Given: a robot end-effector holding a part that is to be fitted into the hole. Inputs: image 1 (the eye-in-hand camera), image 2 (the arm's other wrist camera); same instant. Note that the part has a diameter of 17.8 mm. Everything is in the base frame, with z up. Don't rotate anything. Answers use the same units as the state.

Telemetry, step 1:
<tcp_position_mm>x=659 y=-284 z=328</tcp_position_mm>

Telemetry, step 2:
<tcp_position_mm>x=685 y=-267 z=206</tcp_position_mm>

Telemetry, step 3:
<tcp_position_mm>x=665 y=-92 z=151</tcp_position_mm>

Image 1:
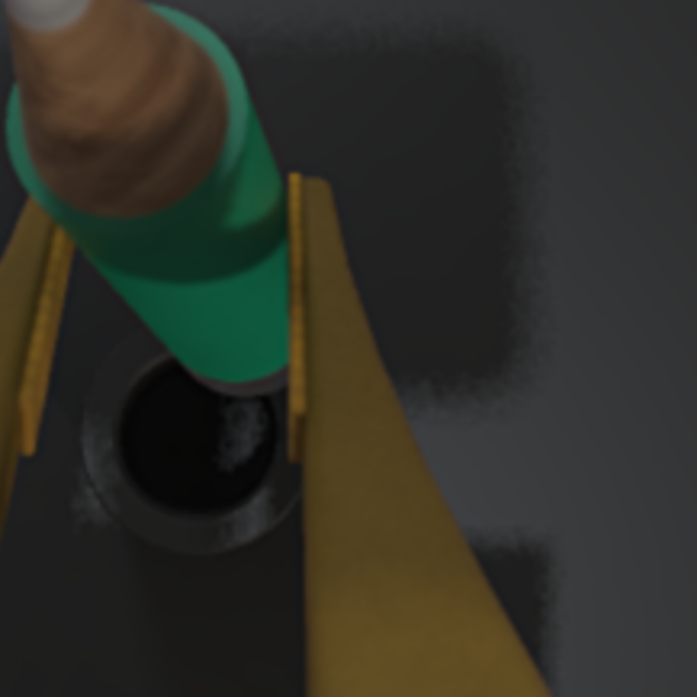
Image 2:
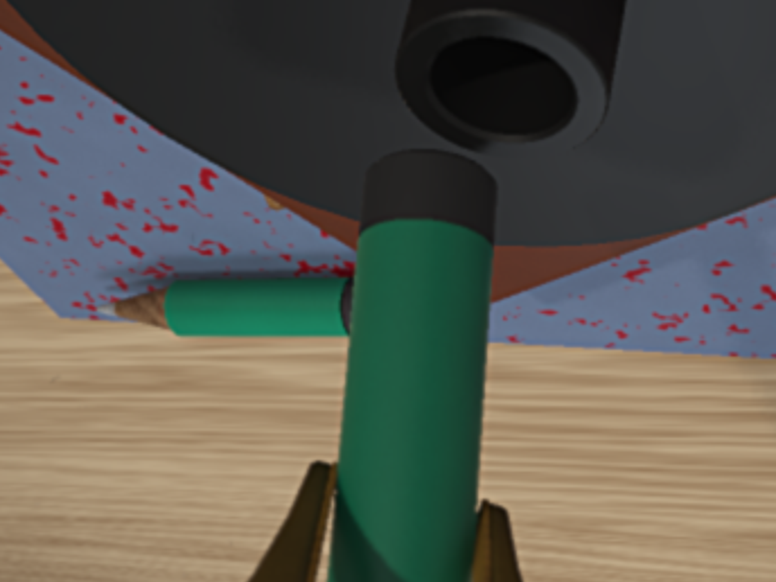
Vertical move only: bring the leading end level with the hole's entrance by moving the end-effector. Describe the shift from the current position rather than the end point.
x=0 y=0 z=-6

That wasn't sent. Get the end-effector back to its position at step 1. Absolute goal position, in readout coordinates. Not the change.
x=659 y=-284 z=328
